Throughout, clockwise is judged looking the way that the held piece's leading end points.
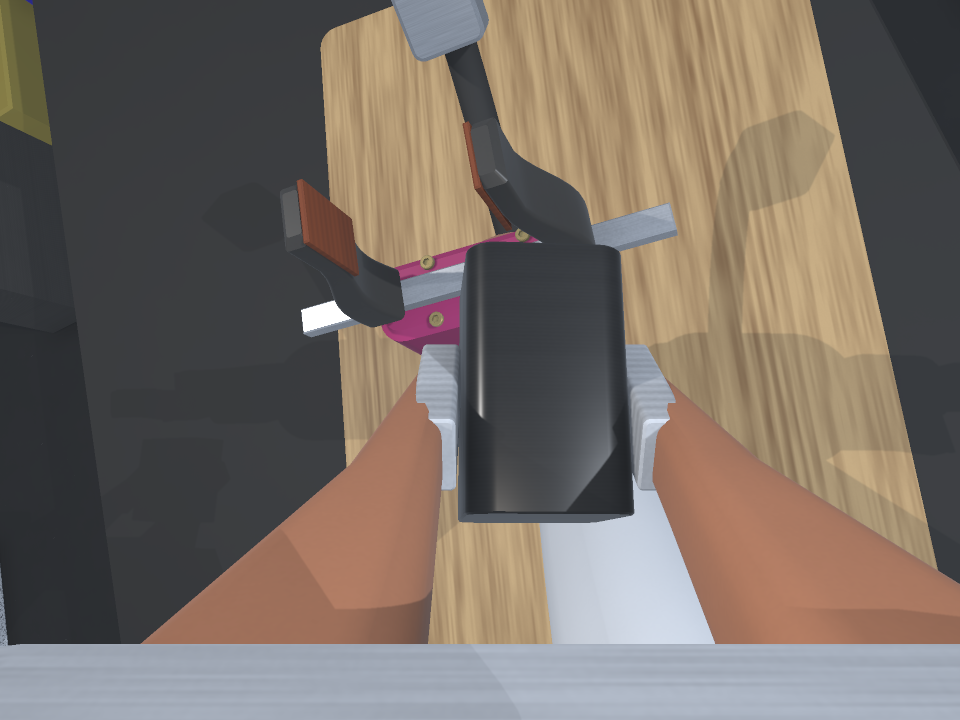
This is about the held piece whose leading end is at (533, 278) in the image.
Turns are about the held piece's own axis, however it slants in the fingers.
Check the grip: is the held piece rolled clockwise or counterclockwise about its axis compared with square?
Clockwise

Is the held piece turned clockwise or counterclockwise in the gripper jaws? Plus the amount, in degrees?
Clockwise, 4 deg
